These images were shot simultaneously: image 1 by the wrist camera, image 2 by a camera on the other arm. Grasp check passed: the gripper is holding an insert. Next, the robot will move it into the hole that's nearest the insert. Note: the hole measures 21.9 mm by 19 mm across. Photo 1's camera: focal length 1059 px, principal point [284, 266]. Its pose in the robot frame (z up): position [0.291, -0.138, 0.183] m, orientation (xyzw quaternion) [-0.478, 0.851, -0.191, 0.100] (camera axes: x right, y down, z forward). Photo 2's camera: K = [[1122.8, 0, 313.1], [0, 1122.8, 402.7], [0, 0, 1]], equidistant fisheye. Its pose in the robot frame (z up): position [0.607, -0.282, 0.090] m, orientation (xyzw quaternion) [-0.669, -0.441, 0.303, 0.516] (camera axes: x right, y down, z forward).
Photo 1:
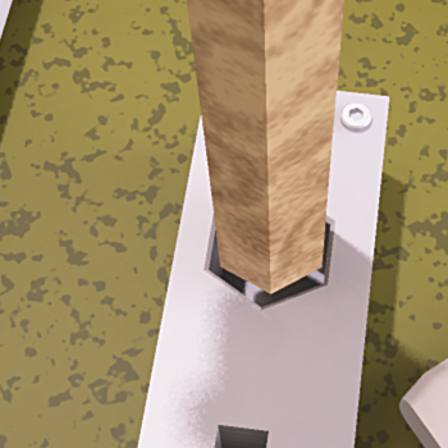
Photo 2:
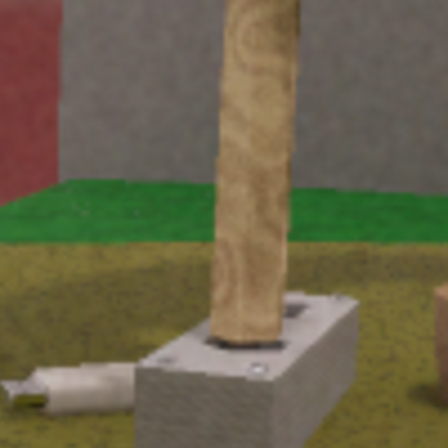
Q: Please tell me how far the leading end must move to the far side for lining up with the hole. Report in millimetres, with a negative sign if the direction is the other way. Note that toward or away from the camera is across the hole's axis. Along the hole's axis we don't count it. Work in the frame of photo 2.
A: -0.3

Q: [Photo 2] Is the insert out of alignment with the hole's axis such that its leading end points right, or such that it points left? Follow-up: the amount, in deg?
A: left, 0.6 deg

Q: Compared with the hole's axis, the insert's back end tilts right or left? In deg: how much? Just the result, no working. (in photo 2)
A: right, 0.6 deg

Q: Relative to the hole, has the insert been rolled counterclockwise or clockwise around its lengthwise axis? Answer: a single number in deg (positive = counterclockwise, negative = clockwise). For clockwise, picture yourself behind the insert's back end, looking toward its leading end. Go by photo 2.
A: 6.9
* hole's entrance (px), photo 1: [270, 245]
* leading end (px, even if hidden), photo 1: [271, 243]
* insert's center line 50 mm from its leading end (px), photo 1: [267, 65]
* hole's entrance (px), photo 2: [247, 342]
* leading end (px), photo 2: [246, 337]
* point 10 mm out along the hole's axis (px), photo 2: [248, 302]
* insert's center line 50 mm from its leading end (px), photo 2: [256, 134]
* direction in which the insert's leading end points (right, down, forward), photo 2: [-0.06, 0.96, 0.28]
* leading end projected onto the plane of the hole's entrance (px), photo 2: [246, 341]
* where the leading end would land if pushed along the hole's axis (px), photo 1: [271, 246]

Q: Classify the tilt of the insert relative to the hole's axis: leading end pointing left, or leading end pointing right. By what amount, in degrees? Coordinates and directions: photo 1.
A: right, 0.5 deg
